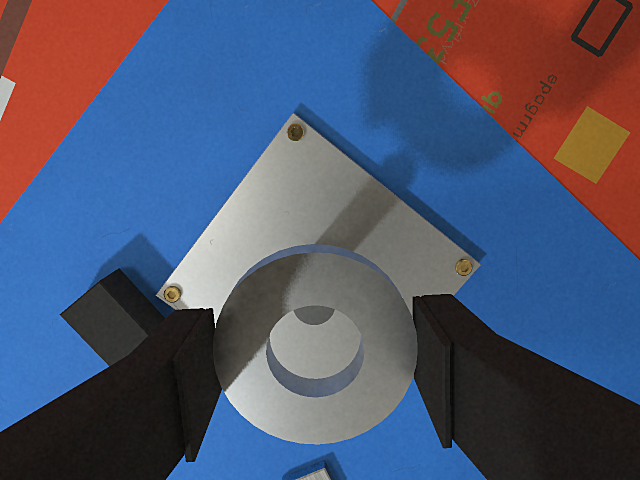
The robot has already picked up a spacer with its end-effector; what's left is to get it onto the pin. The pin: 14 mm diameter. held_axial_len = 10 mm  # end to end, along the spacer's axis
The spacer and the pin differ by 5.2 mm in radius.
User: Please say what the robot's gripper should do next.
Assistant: It's lined up and straight, so push it straight on.
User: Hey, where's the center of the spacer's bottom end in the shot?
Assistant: (315, 336)
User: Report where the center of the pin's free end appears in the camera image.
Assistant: (314, 304)
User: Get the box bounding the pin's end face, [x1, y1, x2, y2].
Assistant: [292, 284, 335, 325]
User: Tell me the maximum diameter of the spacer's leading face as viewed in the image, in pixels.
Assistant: 189
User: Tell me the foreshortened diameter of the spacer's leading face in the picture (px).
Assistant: 178
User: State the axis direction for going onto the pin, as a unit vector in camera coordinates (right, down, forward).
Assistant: [0.00, -0.20, 0.98]
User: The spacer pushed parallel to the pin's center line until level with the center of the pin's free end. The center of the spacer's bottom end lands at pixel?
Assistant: (315, 302)
